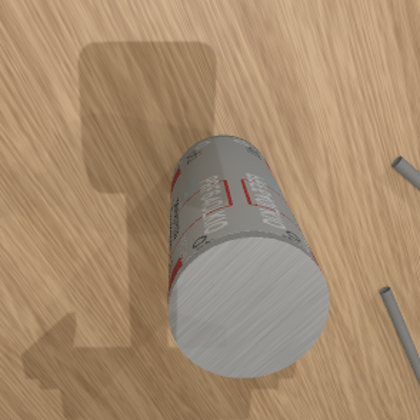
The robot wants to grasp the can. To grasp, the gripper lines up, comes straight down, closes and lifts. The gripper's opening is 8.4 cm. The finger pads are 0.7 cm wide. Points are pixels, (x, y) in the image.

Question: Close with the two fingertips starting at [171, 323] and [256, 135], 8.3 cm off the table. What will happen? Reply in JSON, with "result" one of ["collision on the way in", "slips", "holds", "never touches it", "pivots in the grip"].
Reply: {"result": "holds"}
